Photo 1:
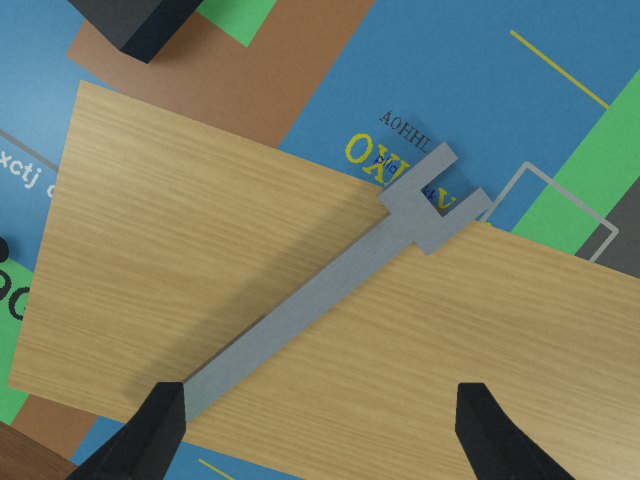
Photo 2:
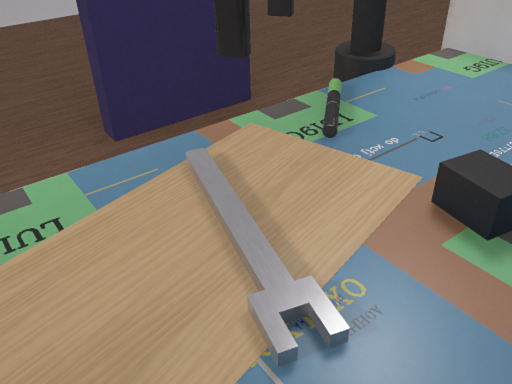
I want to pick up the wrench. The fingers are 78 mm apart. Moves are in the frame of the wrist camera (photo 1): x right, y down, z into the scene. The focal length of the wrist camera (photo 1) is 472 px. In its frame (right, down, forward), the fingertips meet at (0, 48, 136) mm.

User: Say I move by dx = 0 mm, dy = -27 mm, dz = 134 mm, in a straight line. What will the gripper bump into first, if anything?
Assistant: Nothing

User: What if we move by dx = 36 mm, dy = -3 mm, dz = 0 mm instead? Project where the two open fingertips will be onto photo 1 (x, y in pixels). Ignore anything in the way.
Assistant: (311, 398) and (581, 398)

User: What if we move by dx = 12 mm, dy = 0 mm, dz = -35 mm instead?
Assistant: (195, 465) and (560, 466)

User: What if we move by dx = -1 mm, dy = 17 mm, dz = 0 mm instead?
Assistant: (180, 466) and (450, 467)

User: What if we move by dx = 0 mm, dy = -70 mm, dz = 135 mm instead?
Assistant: (253, 201) and (388, 201)

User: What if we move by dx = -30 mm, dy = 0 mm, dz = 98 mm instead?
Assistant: (180, 337) and (338, 337)
